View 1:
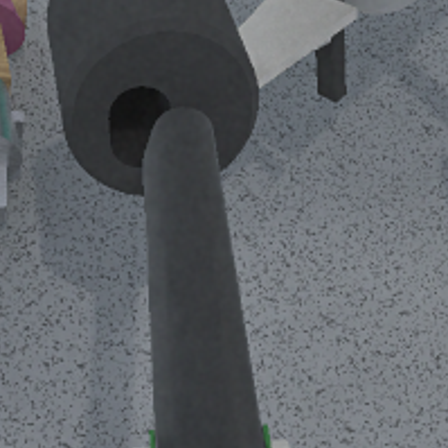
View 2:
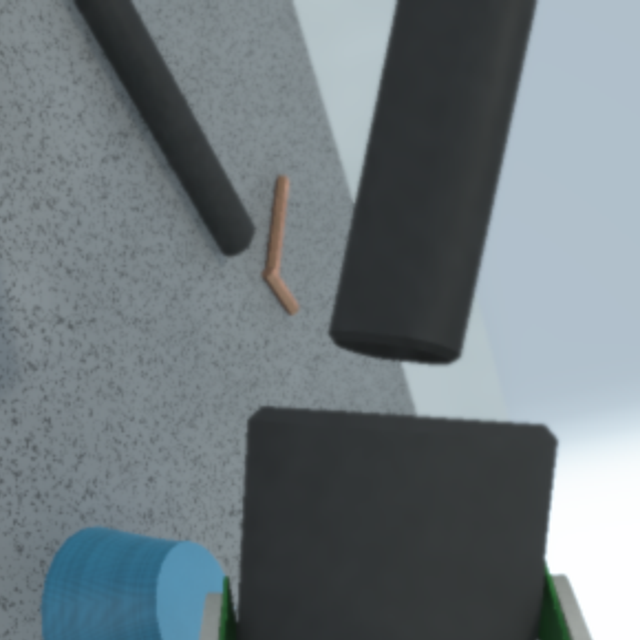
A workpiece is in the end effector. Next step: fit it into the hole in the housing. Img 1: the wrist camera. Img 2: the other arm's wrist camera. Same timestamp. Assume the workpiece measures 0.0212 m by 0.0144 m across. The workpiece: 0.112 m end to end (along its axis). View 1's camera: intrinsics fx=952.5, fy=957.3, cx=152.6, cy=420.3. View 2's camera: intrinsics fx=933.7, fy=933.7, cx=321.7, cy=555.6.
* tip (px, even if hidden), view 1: [177, 147]
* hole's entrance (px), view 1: [141, 128]
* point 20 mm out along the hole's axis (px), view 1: [153, 178]
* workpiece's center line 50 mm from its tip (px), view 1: [190, 270]
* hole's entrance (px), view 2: [394, 414]
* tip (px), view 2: [391, 353]
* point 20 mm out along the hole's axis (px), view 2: [403, 286]
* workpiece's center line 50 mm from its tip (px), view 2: [462, 20]
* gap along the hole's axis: 9 mm
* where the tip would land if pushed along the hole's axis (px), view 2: [387, 414]
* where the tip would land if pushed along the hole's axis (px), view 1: [171, 125]

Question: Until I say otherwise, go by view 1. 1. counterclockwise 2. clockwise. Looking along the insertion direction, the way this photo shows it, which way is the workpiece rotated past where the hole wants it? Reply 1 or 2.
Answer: 2

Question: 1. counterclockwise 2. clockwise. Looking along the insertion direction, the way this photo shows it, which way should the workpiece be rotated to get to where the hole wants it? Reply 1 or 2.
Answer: 1

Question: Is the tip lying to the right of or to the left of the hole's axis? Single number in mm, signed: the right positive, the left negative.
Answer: +7

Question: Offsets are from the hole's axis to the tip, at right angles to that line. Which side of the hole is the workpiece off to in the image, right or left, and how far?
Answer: Right, 7 mm

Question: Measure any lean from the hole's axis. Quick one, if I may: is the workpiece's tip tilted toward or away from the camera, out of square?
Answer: Away

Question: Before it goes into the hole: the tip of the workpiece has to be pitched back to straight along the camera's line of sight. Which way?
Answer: Toward the lens

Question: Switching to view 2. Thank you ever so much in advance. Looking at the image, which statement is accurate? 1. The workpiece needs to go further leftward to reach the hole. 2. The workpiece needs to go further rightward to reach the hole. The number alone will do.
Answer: 2

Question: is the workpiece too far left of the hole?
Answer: yes
